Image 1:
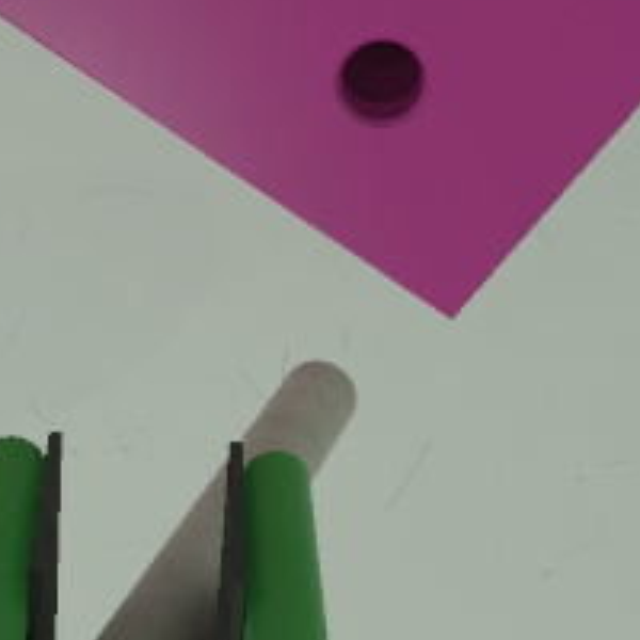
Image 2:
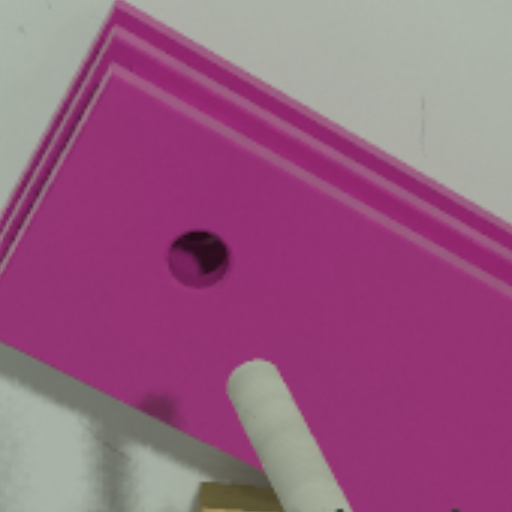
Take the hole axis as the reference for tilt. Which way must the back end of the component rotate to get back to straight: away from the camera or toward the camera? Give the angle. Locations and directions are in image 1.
Away from the camera, 9.7°
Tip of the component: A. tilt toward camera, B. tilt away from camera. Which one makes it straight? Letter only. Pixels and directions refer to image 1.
A
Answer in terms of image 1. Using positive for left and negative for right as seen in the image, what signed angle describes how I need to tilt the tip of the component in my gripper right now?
12.7°
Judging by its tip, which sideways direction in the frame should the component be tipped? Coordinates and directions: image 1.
Left
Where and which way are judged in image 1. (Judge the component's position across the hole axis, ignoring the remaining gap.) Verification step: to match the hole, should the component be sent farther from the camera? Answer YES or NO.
NO
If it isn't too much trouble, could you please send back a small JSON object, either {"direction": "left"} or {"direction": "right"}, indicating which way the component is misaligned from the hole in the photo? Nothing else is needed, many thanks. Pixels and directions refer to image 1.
{"direction": "left"}
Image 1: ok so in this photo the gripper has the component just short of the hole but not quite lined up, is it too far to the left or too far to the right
too far to the left
